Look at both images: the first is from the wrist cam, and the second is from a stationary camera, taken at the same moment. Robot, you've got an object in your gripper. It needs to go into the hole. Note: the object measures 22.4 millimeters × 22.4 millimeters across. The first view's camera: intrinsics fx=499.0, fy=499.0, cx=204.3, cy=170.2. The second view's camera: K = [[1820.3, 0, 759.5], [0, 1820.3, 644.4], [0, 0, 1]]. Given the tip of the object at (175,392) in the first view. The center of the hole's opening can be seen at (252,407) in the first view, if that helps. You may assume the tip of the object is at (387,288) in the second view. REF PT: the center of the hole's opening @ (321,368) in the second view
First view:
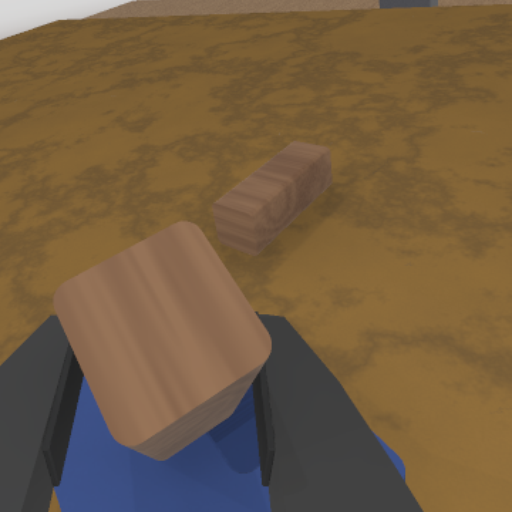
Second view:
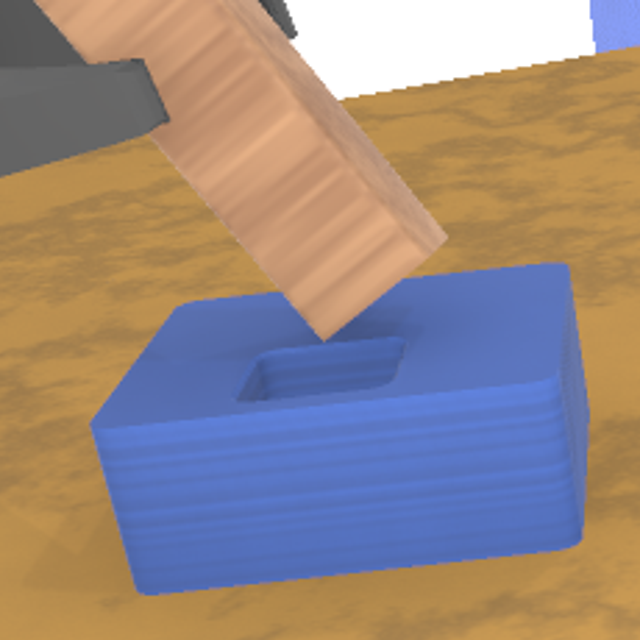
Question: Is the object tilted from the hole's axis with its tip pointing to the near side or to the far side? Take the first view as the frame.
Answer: Far side
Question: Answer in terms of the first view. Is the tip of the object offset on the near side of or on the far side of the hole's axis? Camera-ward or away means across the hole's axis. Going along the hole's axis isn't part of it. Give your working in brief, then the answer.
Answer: The first view: tip at (175,392), hole at (252,407)
The second view: tip at (387,288), hole at (321,368)
Let g be the gap along the axis, d the offset away from the first view's camera, and s the offset to the right in the first view
s ≈ -17.3 mm
In the first view it looks 6.3 mm out along the axis: 0.6 g + 0.8 d + 0.09 s = 6.3
In the second view it looks 10.8 mm out along the axis: 0.96 g - 0.16 d - 0.25 s = 10.8
Solving: g = 7.5 mm, d = 4.2 mm
Answer: Far side
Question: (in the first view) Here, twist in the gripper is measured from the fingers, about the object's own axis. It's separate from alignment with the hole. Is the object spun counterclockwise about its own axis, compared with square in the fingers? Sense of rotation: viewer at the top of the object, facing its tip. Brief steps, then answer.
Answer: Across its tip, its midline runs from (134,419) to (214,367)
Square in the fingers, that would run from (129,392) to (221,393)
So it's rolled about 31° counterclockwise
Answer: Yes
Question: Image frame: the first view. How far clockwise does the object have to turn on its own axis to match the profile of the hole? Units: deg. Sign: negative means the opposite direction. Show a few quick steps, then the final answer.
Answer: Across its tip, its midline runs from (134,419) to (214,367)
Matched to the hole, that would run from (135,421) to (213,366)
So it's rolled about 2° clockwise
Answer: -2
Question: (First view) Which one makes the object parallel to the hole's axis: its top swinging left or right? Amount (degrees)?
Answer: 4 degrees left
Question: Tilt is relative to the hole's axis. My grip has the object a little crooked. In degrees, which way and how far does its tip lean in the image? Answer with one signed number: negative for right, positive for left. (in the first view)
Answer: 4°
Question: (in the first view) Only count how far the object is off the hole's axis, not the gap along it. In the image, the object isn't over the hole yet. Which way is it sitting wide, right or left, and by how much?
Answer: Left, 17.3 mm
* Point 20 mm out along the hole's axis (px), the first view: (241,350)
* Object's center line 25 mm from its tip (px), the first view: (171,375)
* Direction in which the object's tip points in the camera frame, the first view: [-0.02, 0.52, 0.85]
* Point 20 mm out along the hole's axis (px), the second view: (295,243)
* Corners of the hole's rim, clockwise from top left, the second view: (259,352), (406,336), (389,385), (230,402)
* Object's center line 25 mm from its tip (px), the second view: (283,162)
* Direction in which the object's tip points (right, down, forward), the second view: [0.60, 0.74, 0.29]
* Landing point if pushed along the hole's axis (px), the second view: (395,332)
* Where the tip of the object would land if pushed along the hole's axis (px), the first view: (181,412)
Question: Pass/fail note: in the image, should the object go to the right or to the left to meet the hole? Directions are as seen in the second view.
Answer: To the left
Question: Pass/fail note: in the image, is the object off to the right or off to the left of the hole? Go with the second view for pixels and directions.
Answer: Off to the right
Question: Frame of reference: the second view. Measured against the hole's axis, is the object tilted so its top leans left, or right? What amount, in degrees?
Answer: 29 degrees left
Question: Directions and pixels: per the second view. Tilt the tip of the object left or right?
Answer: Left
